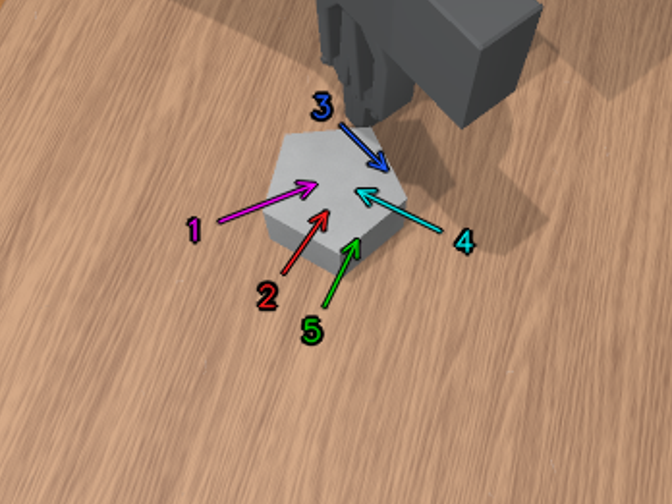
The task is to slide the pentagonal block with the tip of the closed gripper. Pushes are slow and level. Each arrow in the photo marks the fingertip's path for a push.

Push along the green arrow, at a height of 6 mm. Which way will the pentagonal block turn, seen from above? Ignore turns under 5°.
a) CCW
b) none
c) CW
a
